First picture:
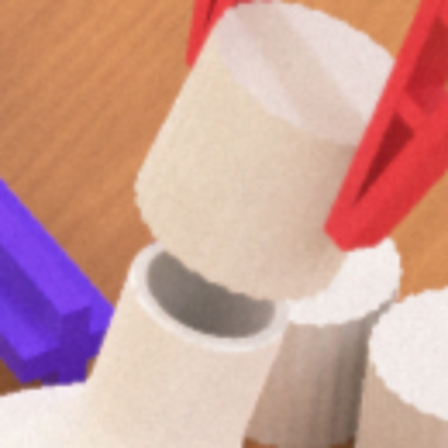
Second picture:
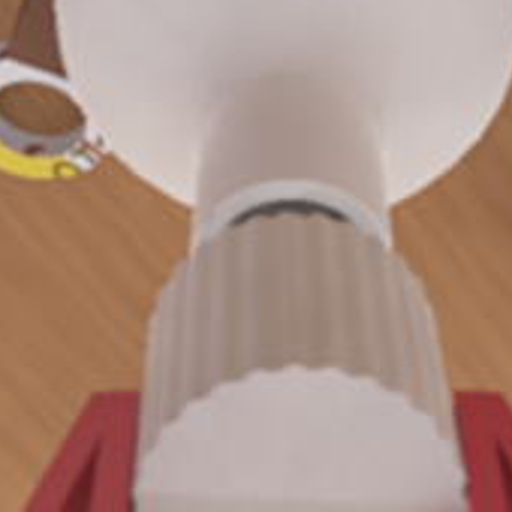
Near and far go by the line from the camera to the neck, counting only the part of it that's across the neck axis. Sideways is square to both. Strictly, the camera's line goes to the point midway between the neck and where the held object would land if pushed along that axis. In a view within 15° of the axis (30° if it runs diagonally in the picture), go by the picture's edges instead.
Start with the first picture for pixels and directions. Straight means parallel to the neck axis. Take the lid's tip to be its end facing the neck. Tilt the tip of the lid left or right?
Right

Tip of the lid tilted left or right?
Left

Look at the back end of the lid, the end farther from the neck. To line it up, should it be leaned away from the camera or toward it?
Toward it
